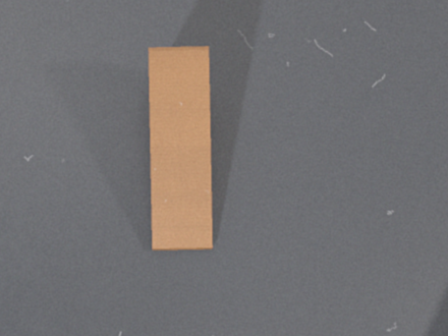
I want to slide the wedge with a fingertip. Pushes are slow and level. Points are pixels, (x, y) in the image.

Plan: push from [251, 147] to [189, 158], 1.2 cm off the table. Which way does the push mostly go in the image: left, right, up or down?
left

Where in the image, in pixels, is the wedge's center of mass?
[179, 129]

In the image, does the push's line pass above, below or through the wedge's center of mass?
Below it

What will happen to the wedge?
It slides, and turns clockwise by about 25° (seen from above).
